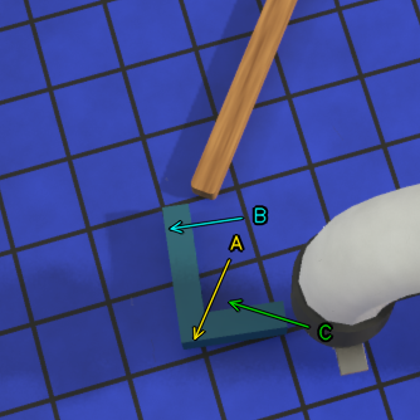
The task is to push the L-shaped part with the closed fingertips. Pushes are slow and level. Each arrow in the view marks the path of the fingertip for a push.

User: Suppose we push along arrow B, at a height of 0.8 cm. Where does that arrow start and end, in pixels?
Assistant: From (242, 218) to (171, 228)

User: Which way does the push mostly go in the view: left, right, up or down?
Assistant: left

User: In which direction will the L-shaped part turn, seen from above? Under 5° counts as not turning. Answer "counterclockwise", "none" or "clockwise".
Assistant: counterclockwise
